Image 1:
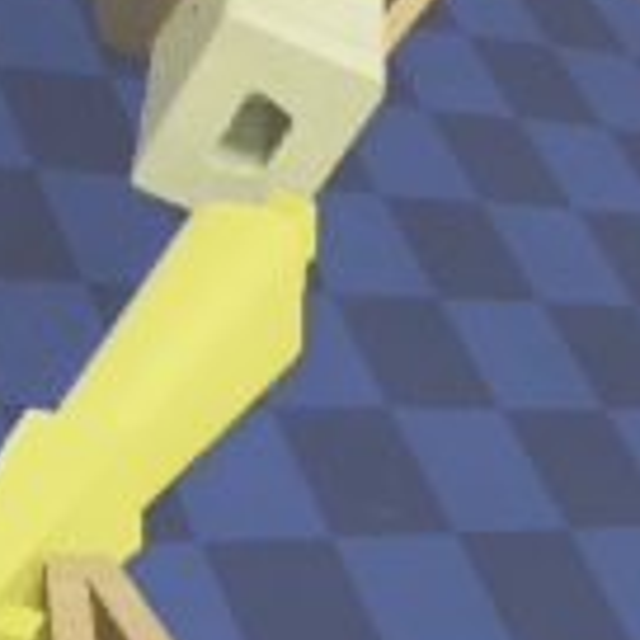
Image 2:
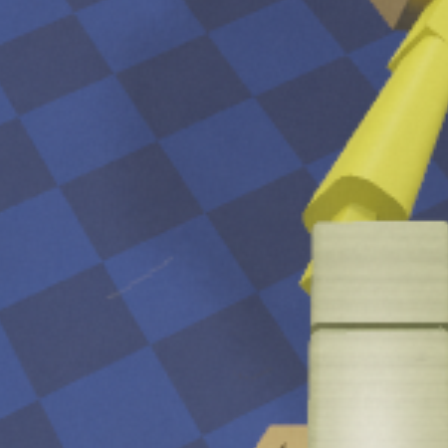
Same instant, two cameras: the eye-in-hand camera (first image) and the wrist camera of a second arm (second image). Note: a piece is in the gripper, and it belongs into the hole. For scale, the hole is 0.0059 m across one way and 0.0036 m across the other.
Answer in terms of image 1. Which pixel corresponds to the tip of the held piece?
(294, 225)
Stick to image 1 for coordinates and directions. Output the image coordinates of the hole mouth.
(253, 136)
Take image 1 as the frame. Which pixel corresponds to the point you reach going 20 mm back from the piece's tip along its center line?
(166, 380)
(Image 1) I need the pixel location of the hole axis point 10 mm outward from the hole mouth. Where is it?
(246, 224)
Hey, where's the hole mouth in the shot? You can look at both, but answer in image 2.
(380, 268)
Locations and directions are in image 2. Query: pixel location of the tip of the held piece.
(320, 286)
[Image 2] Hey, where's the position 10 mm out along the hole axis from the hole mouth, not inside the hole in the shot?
(380, 175)
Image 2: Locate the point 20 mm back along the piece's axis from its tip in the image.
(395, 136)
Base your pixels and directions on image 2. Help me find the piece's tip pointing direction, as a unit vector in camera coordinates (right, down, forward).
[-0.37, 0.81, -0.45]
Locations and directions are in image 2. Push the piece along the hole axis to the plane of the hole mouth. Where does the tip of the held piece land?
(320, 294)
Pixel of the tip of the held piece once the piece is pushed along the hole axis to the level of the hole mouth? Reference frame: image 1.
(294, 218)
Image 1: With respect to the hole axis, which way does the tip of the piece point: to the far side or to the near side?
far side
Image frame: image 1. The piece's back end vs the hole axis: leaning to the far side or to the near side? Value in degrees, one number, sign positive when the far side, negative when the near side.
-5
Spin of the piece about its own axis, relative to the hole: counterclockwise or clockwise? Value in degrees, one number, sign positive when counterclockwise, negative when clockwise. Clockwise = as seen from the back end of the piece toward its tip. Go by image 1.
31
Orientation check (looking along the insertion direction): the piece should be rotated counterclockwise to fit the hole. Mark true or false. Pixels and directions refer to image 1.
False
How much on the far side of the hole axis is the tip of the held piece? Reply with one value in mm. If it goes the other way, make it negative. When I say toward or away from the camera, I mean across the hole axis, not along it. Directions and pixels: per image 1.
6.2
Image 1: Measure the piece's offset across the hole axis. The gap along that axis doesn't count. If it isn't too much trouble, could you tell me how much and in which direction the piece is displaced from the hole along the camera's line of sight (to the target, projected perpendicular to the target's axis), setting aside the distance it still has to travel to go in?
6.2 mm away from the camera
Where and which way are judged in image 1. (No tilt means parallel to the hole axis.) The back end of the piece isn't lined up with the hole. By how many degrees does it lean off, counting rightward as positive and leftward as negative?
-21°
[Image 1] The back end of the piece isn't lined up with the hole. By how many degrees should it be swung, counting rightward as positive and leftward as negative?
+21°
